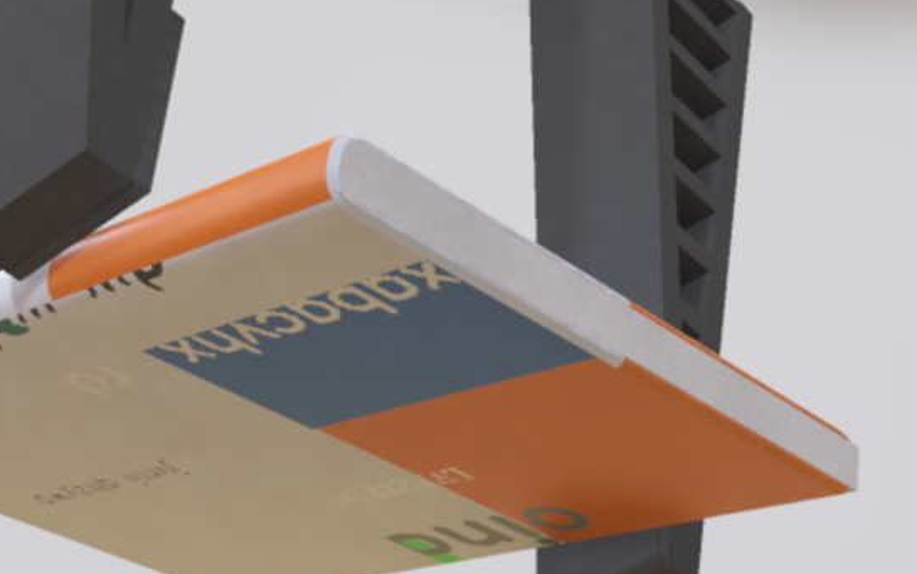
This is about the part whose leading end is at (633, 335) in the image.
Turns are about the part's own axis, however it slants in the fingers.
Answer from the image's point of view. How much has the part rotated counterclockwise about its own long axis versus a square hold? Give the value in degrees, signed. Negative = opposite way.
8
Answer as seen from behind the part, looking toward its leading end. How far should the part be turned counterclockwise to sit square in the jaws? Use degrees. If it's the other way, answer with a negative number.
8
